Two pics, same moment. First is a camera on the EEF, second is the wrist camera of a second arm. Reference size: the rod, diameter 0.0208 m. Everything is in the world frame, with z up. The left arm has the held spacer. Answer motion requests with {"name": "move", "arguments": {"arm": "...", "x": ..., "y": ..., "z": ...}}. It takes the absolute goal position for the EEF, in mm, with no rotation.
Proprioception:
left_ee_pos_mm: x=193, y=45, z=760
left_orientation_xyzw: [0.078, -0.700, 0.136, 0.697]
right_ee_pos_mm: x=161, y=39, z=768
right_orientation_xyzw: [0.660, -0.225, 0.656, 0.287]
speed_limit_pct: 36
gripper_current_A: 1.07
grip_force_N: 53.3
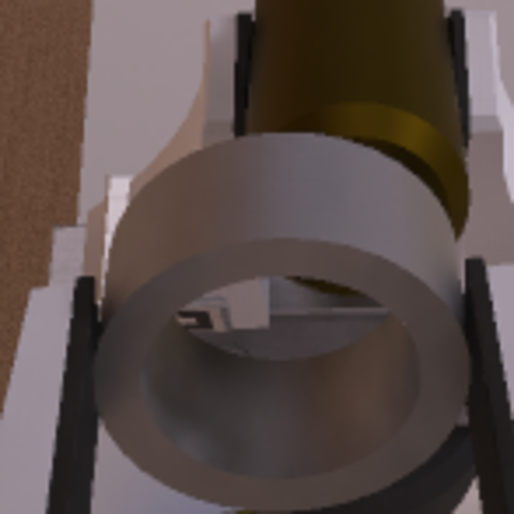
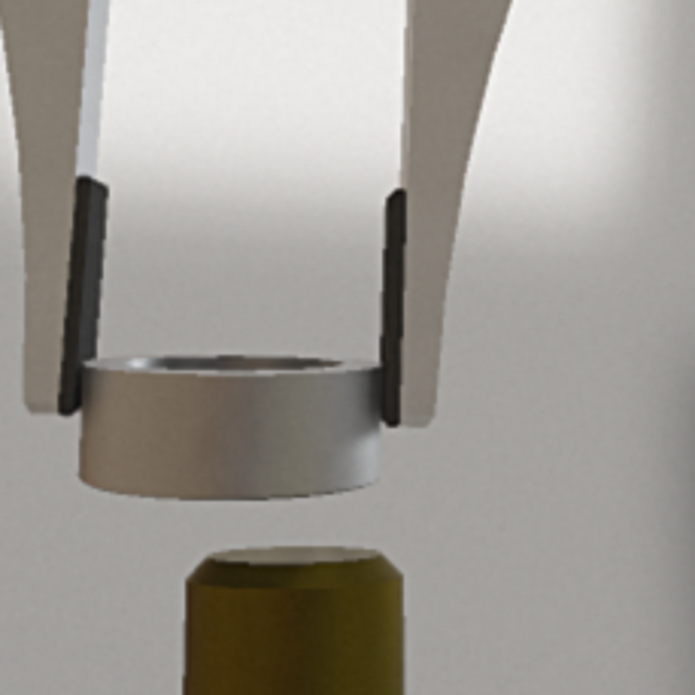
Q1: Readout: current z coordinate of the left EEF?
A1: 760
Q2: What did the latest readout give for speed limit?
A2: 36%
